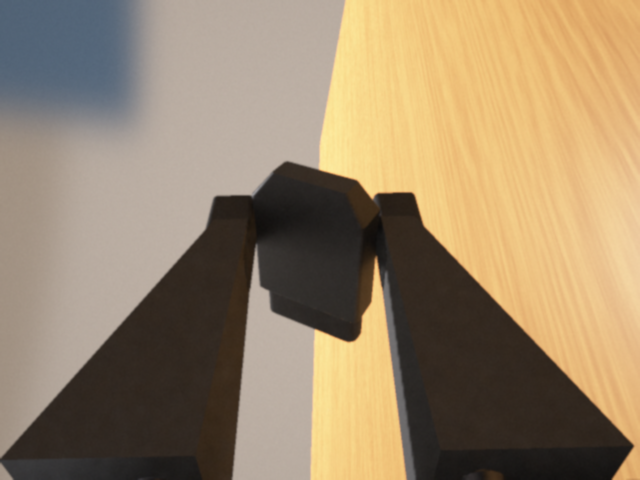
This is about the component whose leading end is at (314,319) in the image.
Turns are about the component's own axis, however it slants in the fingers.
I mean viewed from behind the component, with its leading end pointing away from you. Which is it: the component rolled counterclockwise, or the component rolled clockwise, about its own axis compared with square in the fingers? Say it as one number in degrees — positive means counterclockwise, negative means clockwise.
-30
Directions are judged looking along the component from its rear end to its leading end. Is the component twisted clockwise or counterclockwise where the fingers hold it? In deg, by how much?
clockwise, 30°
